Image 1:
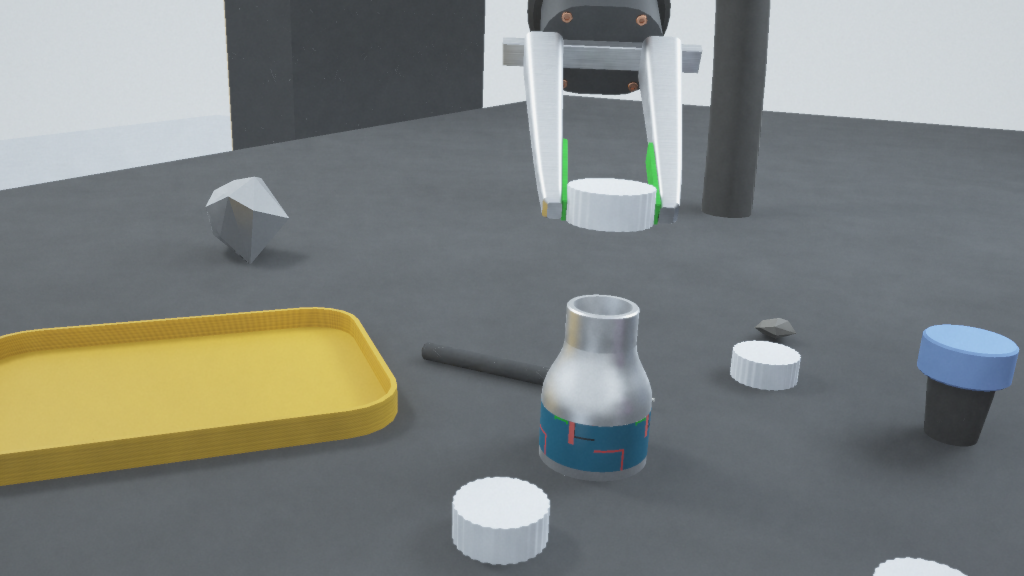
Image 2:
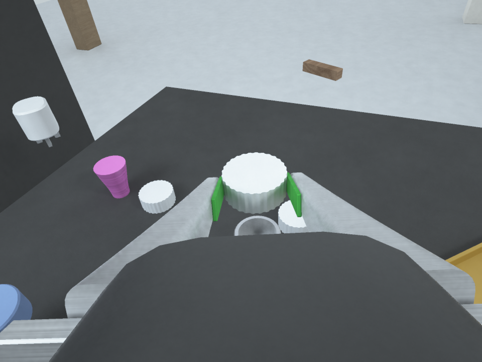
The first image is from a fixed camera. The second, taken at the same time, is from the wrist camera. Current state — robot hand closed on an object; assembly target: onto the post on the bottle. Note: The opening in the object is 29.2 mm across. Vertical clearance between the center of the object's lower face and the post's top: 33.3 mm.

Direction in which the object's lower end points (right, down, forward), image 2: [0.07, 0.75, 0.65]
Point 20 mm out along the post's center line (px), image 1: (606, 255)
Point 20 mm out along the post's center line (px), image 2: (256, 208)
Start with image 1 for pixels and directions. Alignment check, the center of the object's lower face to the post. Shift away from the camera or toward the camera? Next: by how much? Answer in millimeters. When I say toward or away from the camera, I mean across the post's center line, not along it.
0 mm
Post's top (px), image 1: (603, 305)
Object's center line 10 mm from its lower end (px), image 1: (611, 195)
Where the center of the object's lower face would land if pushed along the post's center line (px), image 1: (603, 305)
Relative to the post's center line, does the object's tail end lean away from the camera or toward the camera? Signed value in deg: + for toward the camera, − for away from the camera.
0
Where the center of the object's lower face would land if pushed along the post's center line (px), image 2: (257, 232)
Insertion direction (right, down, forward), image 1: [-0.04, 0.95, 0.30]
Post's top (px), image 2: (257, 232)
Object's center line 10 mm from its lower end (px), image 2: (254, 176)
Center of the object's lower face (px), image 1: (609, 221)
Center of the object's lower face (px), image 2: (255, 191)
